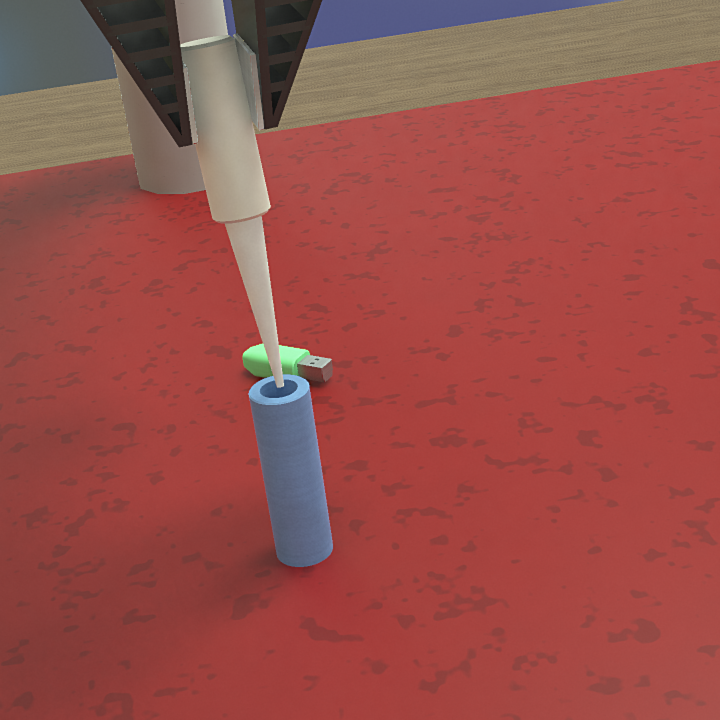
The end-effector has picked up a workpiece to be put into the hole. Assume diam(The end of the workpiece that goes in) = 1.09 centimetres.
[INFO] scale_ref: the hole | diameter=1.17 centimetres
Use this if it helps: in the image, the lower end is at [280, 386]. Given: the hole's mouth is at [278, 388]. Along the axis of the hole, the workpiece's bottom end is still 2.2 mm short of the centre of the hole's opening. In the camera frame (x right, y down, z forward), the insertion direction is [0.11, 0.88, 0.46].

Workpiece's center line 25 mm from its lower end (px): [263, 308]
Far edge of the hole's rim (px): [277, 379]
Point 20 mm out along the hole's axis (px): [269, 329]
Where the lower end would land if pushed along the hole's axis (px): [281, 392]
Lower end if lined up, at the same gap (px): [277, 382]
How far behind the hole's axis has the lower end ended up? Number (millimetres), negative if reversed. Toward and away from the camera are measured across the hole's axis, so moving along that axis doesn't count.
-3
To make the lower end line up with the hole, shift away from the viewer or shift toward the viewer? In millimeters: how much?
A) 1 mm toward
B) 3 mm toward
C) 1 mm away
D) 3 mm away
D
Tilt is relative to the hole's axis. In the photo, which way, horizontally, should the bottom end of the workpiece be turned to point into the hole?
Left
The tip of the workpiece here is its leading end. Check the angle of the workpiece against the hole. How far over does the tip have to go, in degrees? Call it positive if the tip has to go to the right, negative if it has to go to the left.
-3°
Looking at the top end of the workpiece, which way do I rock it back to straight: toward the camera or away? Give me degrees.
Toward the camera, 7°
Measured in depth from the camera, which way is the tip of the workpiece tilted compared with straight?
Toward the camera
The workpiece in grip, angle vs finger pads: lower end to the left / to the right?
Right
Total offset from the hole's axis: 3 mm
